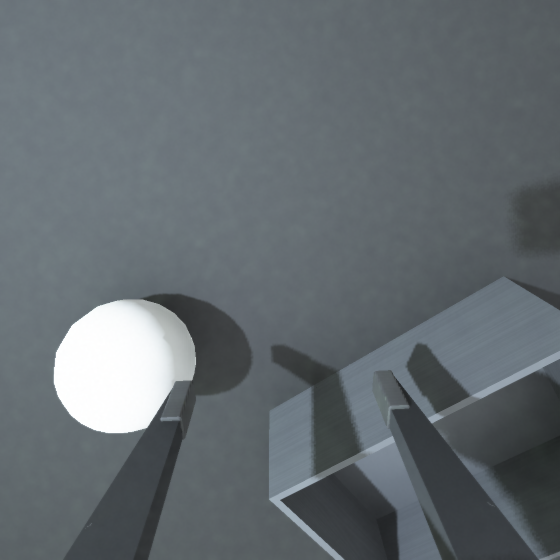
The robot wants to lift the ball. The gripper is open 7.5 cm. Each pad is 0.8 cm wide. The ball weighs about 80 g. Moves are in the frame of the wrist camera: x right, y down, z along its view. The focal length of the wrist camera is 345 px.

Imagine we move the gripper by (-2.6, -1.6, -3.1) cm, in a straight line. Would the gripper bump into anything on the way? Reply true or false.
false

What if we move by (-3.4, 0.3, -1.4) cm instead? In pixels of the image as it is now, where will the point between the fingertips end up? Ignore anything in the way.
(196, 405)

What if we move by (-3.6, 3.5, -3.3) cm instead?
(174, 524)
